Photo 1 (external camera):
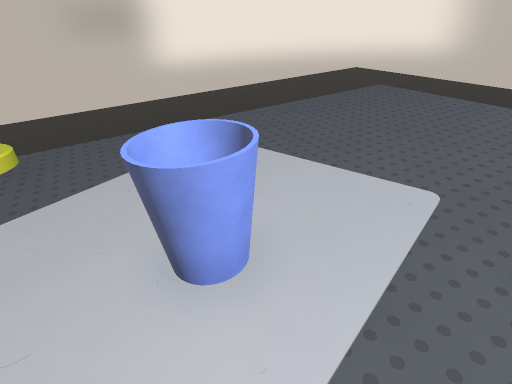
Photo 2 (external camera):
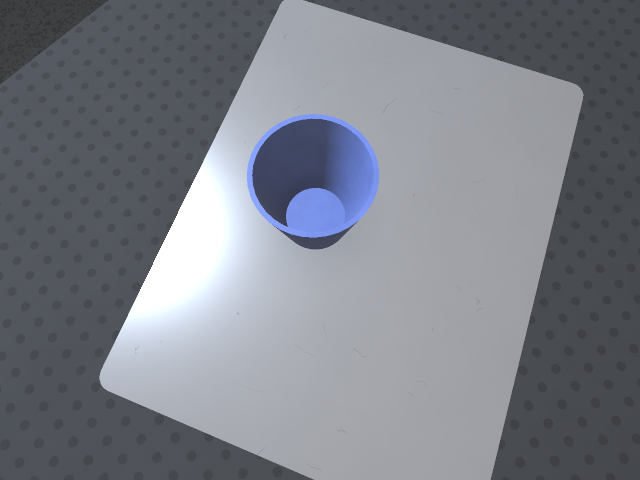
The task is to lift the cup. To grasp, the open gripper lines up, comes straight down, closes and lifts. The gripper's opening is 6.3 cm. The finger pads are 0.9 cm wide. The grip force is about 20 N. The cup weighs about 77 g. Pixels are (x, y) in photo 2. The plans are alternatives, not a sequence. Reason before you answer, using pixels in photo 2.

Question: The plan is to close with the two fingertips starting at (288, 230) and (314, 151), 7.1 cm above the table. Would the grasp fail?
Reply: Way in: a finger hits the cup at (277, 221).
Answer: Yes

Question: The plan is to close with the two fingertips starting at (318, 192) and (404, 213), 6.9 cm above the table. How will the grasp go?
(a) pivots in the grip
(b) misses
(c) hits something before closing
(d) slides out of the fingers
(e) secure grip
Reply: Way in: clear.
The fingers overlap it by 2.8 cm from their tips.
Width at the pads: 0.7 cm
Once gripped, the pads press on it about 5° from head-on.
Weight: about 77 g
Center of mass: (314, 200), 3.9 cm horizontally from the middle of where it's gripped
The pads can hold that.
Answer: e

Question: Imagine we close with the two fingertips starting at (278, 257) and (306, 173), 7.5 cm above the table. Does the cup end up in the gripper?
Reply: Way in: clear.
The fingers overlap it by 2.1 cm from their tips.
Width at the pads: 0.5 cm
Once gripped, the pads press on it head-on.
Weight: about 77 g
Center of mass: (314, 200), 3.9 cm horizontally from the middle of where it's gripped
The pads can hold that.
Answer: Yes

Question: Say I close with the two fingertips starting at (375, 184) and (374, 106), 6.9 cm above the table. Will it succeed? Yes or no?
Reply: Way in: a finger hits the cup at (375, 170).
Answer: No

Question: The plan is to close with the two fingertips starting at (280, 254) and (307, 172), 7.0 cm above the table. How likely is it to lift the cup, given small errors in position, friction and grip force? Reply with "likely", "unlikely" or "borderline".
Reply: Way in: clear.
The fingers overlap it by 2.6 cm from their tips.
Width at the pads: 0.5 cm
Once gripped, the pads press on it head-on.
Weight: about 77 g
Center of mass: (314, 200), 3.9 cm horizontally from the middle of where it's gripped
The pads can hold that.
Answer: likely
